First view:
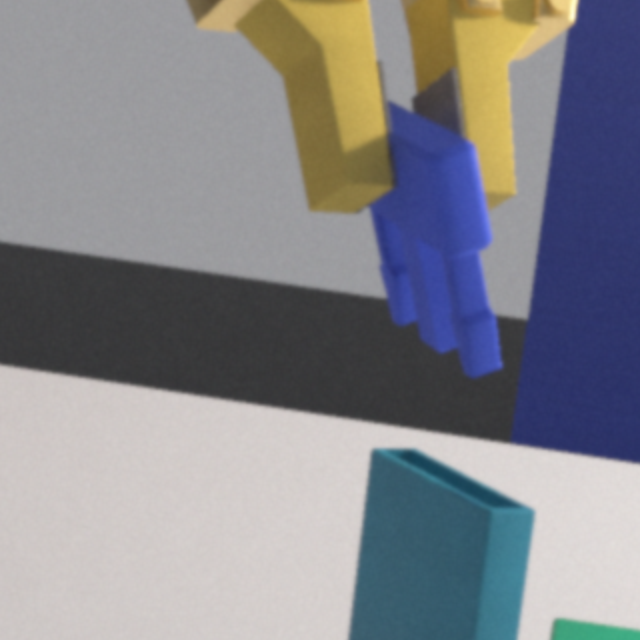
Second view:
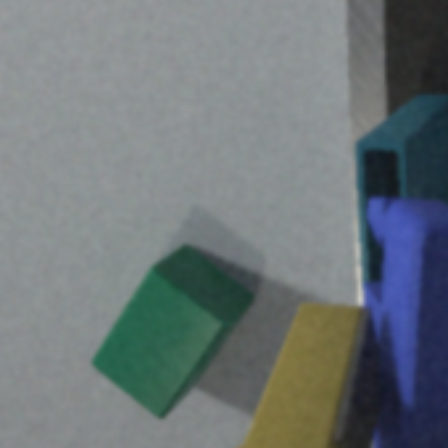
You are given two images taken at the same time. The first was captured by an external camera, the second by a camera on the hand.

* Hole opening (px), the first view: (450, 477)
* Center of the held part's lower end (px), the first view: (445, 342)
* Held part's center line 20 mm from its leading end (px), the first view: (422, 232)
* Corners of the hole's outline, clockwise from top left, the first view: (380, 449), (411, 449), (525, 507), (492, 508)
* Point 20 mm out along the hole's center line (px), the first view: (465, 362)
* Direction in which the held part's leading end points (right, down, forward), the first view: [0.19, 0.88, 0.44]
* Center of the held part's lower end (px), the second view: (380, 304)
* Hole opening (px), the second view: (385, 255)
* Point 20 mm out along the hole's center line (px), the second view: (359, 290)
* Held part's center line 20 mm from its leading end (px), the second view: (406, 343)
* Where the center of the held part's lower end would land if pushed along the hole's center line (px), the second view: (407, 262)
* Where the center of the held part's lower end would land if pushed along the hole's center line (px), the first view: (427, 475)
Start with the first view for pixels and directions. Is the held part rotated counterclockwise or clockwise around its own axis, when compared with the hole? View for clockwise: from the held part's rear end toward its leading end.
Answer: Clockwise
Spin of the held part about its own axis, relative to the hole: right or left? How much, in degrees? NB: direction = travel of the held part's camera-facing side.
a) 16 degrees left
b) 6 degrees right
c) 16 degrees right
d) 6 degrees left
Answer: d
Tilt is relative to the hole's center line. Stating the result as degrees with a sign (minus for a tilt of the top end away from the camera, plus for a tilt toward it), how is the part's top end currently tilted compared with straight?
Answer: +14°
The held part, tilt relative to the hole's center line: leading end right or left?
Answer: Right
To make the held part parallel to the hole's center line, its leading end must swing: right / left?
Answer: Left
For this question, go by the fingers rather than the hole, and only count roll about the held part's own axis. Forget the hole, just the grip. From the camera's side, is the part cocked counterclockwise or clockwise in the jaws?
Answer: clockwise
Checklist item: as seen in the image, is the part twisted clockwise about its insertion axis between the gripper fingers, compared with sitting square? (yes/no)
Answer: Yes
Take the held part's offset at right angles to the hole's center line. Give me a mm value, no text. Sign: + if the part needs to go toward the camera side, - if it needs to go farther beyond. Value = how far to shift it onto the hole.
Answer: -1.0
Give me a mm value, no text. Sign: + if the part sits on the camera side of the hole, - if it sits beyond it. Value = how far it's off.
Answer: 1.0
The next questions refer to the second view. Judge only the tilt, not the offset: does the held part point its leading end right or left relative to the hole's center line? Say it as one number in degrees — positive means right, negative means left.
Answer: -22
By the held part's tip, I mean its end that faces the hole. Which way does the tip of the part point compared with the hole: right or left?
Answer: Left
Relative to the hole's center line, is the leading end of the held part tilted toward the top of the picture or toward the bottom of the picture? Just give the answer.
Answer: Down
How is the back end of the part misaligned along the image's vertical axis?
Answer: Tilted up
